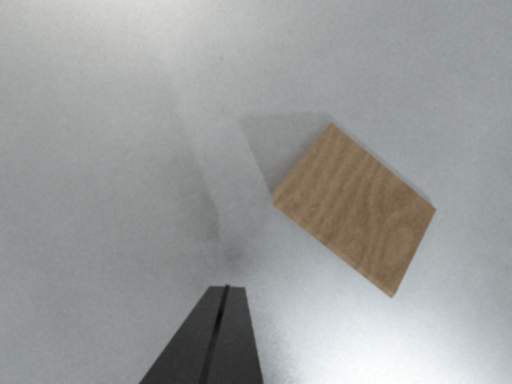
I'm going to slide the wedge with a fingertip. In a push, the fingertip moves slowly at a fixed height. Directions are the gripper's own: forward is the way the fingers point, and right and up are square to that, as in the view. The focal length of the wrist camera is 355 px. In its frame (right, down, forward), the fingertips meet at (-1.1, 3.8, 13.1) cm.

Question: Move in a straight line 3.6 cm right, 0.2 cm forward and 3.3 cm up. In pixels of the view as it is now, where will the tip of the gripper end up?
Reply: (331, 211)

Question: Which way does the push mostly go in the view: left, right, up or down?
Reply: right

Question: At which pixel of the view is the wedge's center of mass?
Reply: (349, 214)

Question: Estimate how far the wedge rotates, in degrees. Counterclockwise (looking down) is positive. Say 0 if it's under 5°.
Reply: -24
